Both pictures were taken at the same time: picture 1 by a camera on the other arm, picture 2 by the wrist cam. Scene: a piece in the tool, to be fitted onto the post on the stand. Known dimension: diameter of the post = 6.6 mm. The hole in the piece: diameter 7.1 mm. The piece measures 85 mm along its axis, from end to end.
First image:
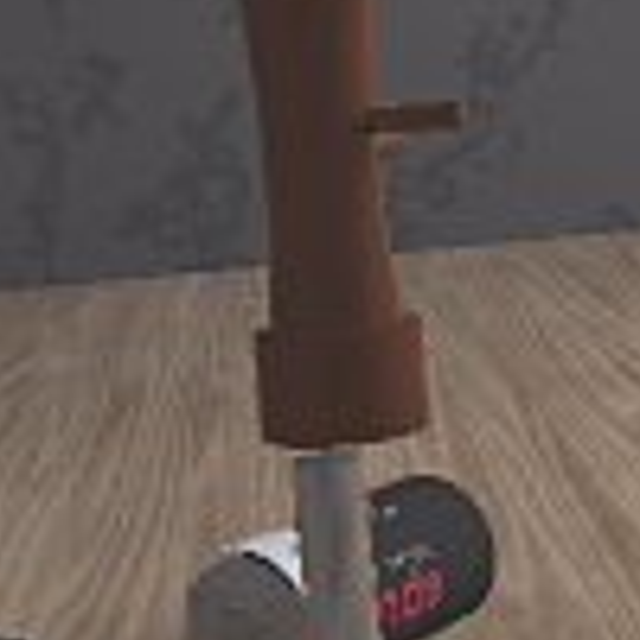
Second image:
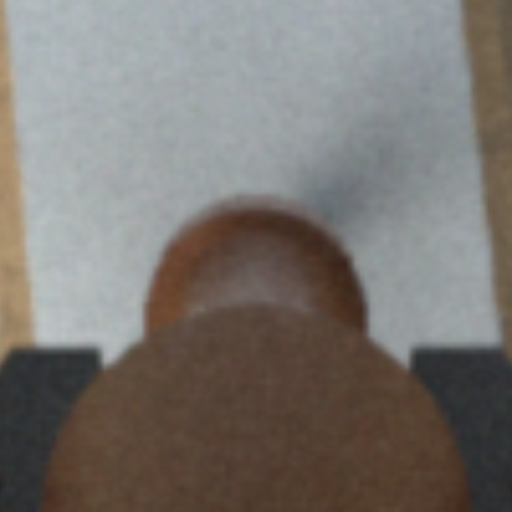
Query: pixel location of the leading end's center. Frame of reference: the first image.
[346, 431]
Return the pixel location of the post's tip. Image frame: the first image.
[325, 457]
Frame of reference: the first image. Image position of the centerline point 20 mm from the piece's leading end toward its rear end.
[325, 215]
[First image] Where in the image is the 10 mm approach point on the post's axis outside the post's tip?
[315, 351]
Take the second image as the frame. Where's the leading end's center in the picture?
[255, 301]
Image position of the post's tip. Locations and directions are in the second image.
[299, 310]
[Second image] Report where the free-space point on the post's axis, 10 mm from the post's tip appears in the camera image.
[301, 331]
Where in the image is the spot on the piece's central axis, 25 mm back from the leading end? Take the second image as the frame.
[255, 363]
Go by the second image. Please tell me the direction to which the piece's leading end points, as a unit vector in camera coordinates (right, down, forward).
[0.00, 0.12, 0.99]
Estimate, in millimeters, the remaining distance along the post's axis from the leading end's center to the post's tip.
2.8 mm
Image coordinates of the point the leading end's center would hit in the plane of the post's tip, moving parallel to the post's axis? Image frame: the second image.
[256, 295]
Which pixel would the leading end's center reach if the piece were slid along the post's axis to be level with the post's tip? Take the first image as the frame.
[349, 461]
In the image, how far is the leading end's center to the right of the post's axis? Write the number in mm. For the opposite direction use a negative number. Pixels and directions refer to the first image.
2.1
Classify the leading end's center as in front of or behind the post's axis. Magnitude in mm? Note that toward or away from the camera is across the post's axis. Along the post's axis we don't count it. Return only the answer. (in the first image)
in front, 2.6 mm
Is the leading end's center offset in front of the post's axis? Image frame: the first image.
yes
